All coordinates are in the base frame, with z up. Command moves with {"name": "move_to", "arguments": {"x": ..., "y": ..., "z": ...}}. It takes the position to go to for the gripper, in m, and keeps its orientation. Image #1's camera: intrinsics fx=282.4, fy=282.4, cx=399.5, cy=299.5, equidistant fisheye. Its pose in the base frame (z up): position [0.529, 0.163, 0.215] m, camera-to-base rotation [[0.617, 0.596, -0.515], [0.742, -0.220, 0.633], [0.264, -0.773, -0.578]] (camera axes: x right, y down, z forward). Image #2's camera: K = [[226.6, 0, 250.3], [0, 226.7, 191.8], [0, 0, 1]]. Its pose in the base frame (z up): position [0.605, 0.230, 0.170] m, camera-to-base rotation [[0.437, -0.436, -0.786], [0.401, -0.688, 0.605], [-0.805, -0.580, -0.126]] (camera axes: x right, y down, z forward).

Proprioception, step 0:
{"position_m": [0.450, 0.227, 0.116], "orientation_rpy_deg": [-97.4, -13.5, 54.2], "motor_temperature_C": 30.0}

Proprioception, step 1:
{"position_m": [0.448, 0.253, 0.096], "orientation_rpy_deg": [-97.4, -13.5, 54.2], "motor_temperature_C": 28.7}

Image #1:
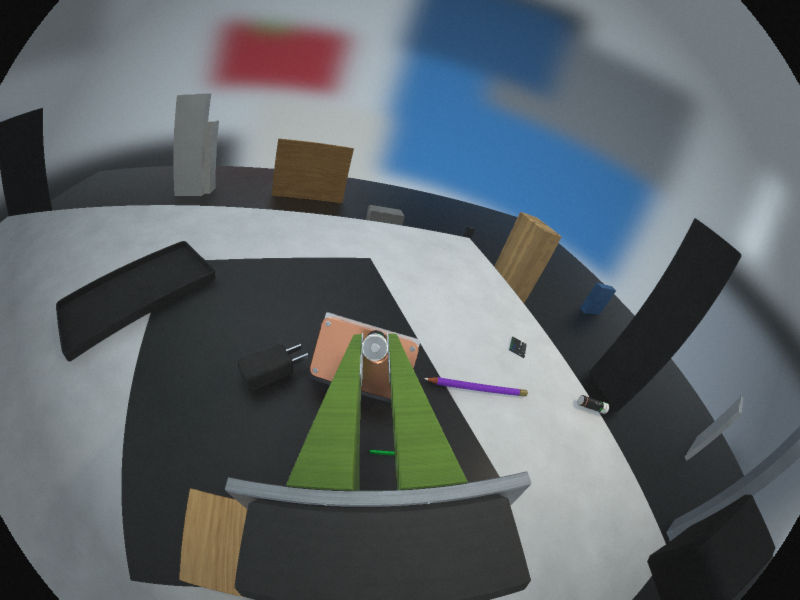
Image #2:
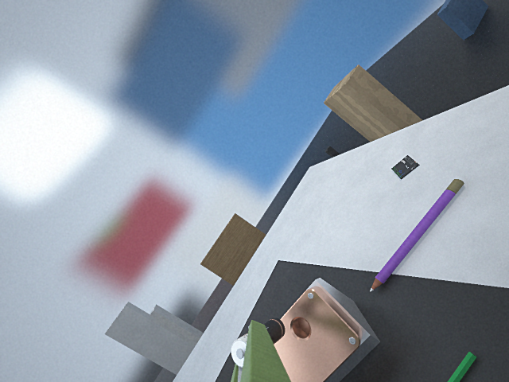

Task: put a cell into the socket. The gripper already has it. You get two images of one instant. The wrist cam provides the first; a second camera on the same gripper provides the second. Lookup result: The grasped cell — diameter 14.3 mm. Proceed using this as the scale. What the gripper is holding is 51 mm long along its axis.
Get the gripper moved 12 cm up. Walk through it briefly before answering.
Now at [0.448, 0.253, 0.096]
Move by [0.000, 0.000, 0.120]
x: 0.448 + 0.000 = 0.448
y: 0.253 + 0.000 = 0.253
z: 0.096 + 0.120 = 0.216
So: {"name": "move_to", "arguments": {"x": 0.448, "y": 0.253, "z": 0.216}}
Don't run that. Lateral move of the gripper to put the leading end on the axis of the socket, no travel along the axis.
{"name": "move_to", "arguments": {"x": 0.456, "y": 0.251, "z": 0.087}}
